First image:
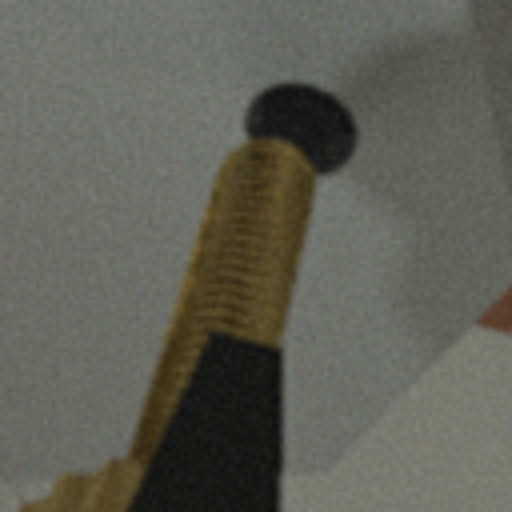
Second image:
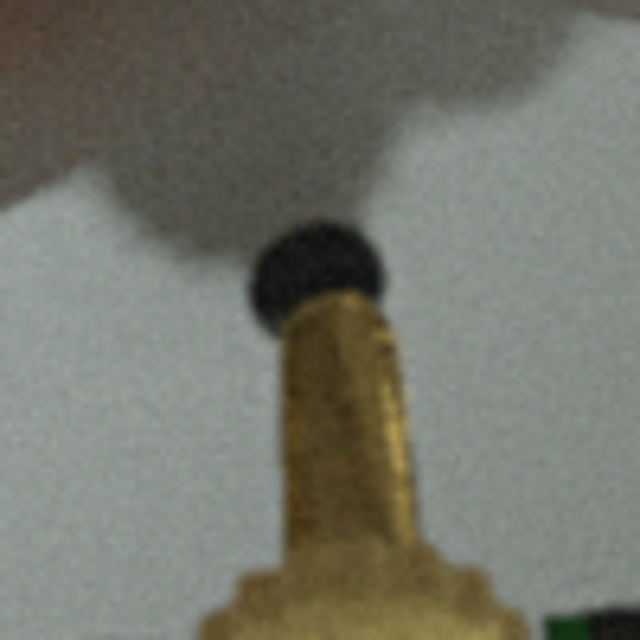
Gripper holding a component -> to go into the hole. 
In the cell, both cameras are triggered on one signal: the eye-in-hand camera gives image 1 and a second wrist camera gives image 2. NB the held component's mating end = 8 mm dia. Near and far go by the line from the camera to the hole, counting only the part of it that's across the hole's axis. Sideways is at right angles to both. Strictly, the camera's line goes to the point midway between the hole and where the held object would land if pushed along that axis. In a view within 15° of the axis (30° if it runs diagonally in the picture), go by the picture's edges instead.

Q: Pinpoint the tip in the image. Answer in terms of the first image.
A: (266, 181)
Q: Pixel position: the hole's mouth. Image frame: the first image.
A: (300, 130)
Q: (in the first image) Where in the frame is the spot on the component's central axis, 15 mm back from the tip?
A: (238, 286)
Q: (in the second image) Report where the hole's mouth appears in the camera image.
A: (317, 287)
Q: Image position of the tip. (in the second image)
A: (338, 349)
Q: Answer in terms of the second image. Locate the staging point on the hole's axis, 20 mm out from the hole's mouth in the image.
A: (386, 420)
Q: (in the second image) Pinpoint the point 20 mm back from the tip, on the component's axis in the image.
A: (347, 477)
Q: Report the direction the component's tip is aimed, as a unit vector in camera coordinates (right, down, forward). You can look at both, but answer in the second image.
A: [-0.05, -0.34, 0.94]
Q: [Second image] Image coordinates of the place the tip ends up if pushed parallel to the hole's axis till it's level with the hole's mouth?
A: (314, 301)
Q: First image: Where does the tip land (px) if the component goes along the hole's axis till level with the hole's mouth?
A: (289, 124)
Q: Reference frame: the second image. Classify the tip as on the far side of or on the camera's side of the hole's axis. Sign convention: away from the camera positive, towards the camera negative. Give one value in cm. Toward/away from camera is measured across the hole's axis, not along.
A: 0.1
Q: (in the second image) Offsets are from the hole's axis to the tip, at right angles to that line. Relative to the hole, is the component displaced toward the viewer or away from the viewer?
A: Away from the viewer
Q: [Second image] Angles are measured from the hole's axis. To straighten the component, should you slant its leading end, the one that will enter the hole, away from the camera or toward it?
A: toward
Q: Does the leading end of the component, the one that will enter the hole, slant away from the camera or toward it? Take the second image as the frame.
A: away
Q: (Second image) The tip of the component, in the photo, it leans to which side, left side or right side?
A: right
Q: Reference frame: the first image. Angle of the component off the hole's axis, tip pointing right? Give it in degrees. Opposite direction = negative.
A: -3
